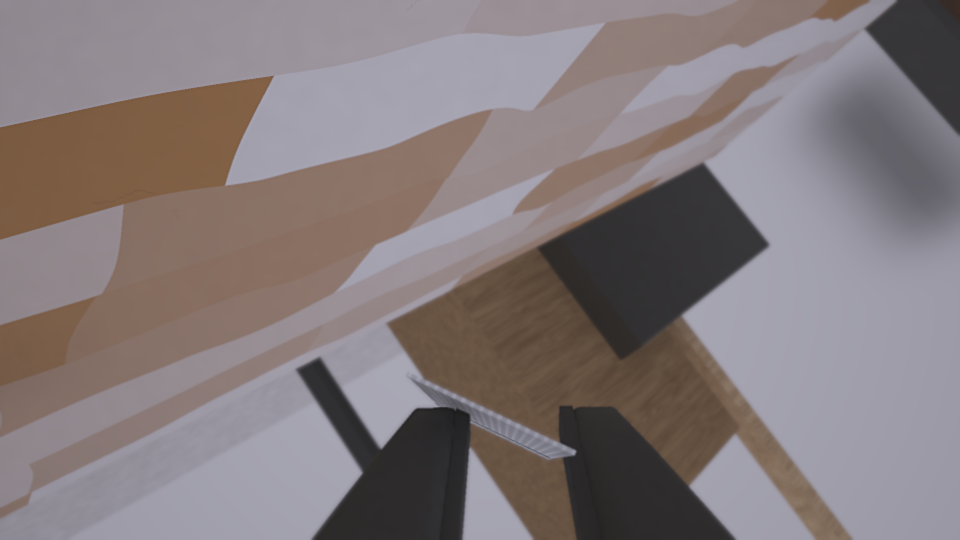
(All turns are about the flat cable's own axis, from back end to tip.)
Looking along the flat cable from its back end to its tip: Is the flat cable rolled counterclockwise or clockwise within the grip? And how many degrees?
25° clockwise
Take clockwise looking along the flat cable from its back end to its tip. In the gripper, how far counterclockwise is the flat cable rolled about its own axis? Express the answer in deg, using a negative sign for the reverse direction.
-25
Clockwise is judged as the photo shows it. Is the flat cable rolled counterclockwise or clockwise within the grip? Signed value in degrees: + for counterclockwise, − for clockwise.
-25
